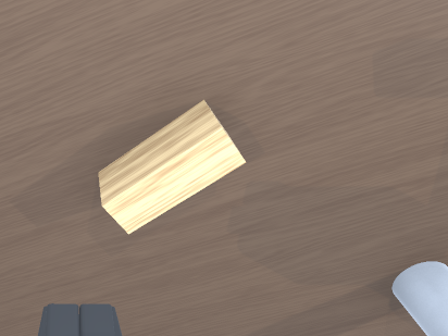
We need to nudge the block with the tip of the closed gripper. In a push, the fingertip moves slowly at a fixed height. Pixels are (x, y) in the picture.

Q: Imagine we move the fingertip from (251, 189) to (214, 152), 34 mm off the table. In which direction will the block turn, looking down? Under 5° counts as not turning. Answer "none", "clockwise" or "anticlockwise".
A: anticlockwise
